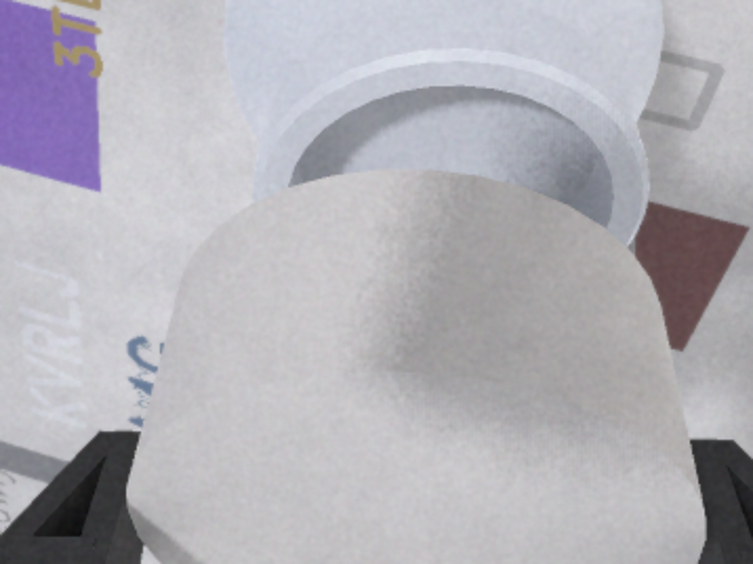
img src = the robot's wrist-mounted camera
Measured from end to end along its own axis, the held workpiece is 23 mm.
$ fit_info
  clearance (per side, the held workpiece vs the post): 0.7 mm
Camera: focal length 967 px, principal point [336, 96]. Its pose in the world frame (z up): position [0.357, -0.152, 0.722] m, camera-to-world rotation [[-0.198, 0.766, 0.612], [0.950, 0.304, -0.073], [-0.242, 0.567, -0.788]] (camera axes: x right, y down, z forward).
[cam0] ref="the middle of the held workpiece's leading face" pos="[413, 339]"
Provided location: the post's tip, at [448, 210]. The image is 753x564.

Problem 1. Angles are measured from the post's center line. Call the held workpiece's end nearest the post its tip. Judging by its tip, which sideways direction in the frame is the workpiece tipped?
Right
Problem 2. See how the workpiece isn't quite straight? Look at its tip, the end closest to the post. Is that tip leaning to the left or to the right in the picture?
Right
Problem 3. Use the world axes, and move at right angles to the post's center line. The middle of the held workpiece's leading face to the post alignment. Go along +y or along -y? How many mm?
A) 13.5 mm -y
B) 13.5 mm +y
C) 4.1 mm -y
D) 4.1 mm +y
D
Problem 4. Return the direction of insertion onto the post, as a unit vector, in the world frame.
[-0.03, -0.21, -0.98]
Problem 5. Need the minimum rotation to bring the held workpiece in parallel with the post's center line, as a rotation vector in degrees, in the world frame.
[-2, -1, 0]
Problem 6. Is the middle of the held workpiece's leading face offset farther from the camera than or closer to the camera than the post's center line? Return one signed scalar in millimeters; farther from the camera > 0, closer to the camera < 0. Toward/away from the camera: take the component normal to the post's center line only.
1.7
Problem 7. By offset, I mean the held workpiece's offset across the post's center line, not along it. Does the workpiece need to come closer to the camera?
Yes.
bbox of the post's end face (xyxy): [260, 61, 641, 326]
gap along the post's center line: 18.7 mm
